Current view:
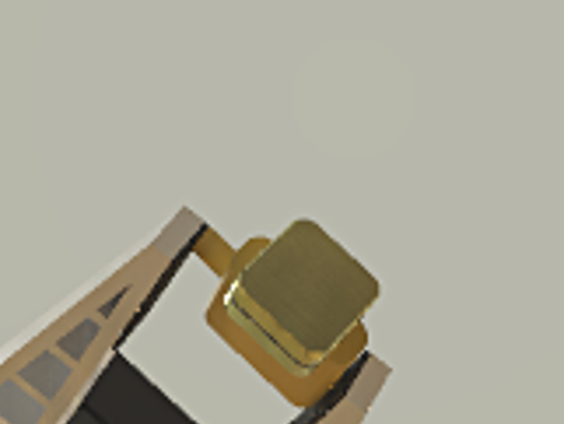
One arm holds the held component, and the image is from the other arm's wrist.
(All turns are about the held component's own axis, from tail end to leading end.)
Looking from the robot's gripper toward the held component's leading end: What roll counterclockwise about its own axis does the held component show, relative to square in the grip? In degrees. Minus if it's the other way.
+7.2
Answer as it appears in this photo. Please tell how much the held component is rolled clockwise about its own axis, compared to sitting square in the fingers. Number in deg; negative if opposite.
+7.2
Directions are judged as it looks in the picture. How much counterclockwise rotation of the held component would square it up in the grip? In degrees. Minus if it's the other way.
+7.2
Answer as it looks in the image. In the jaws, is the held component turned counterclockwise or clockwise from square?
Clockwise
